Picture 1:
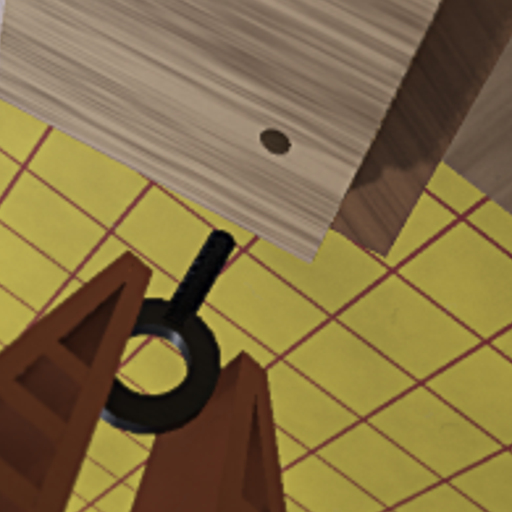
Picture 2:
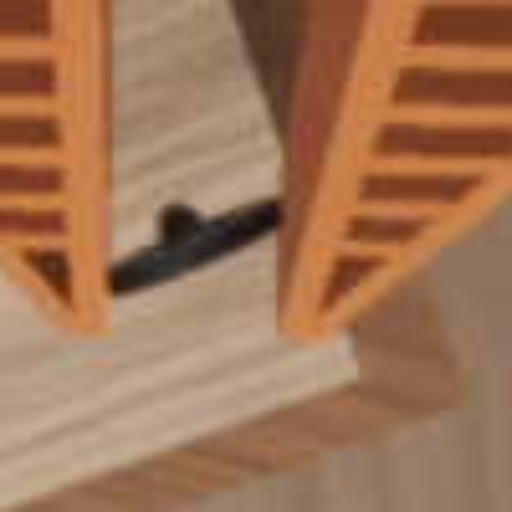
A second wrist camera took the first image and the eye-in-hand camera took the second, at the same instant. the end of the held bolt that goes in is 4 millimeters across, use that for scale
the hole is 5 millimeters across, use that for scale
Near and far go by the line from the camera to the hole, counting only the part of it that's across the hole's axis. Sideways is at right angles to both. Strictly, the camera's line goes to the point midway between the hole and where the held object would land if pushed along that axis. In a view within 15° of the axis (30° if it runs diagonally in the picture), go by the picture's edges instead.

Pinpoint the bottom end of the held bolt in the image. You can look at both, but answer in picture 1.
x=223, y=239

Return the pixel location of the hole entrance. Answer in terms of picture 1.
x=275, y=142

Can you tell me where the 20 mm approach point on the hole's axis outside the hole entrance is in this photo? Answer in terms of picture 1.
x=216, y=235

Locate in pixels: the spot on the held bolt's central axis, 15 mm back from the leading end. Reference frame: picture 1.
x=173, y=323

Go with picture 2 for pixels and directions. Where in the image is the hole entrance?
x=177, y=224

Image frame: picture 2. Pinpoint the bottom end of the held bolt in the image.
x=186, y=228

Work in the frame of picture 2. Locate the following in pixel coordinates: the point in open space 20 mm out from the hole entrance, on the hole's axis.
x=180, y=252

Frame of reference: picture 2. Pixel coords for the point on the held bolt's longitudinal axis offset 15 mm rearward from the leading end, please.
x=191, y=241

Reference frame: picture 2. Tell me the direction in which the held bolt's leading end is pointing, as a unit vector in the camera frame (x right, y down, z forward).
[0.03, -0.26, 0.97]

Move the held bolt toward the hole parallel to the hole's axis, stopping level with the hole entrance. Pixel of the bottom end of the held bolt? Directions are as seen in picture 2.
x=182, y=201

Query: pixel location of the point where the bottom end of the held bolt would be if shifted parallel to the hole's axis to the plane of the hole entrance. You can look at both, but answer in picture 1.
x=286, y=137

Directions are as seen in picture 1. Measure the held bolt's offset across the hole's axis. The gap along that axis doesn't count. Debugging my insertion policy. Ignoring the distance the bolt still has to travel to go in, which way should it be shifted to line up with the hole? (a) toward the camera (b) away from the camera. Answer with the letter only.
b

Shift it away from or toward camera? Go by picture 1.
Away

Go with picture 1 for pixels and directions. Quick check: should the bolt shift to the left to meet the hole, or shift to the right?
It should shift to the left.

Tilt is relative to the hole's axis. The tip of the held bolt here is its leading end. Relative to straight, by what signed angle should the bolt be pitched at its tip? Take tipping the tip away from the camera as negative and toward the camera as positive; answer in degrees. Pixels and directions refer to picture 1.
+3°

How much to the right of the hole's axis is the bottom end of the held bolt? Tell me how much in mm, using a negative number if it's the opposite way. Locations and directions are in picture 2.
0

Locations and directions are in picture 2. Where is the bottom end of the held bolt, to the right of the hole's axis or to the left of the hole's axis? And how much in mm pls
0 mm
